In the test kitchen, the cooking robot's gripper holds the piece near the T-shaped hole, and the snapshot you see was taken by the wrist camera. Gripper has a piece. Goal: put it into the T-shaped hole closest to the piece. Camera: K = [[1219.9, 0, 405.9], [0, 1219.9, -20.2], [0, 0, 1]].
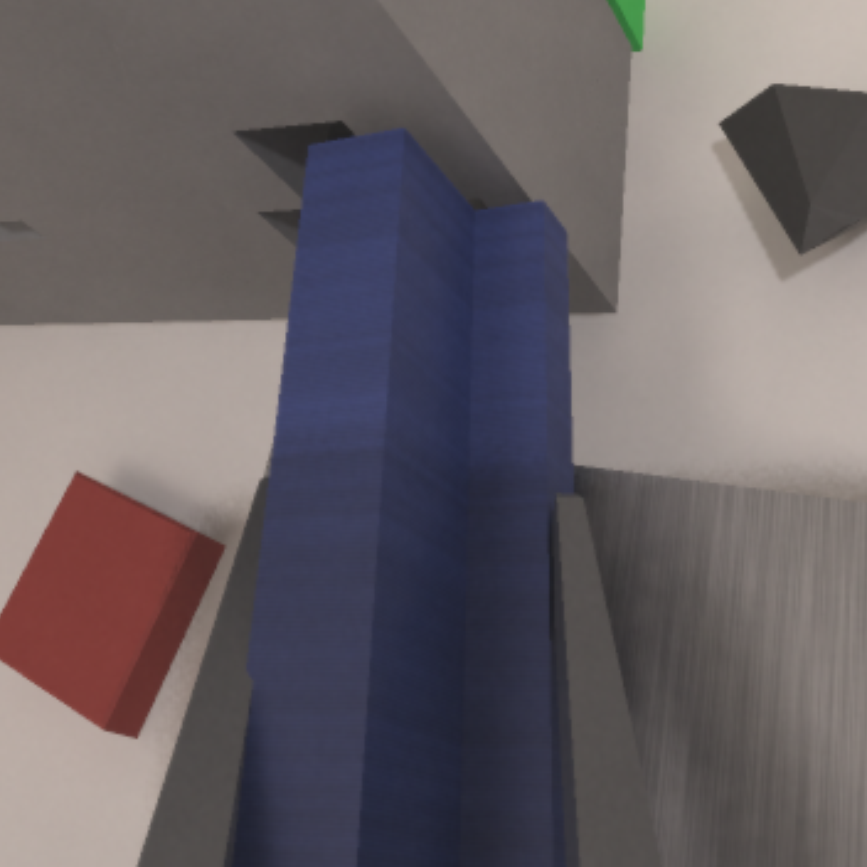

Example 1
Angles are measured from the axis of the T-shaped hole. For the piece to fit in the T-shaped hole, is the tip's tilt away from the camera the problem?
Yes
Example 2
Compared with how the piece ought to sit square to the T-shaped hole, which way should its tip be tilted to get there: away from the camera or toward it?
Toward it
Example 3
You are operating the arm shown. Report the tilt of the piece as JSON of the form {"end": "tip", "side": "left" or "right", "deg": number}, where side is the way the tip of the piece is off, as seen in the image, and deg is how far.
{"end": "tip", "side": "left", "deg": 5}
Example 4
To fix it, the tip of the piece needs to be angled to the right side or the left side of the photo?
It needs to be angled to the right side.
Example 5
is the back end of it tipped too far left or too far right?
right
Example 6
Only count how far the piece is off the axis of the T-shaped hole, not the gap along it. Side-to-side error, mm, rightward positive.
8 mm
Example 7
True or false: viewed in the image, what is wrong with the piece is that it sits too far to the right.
True
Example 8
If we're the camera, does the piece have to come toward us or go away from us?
away from us
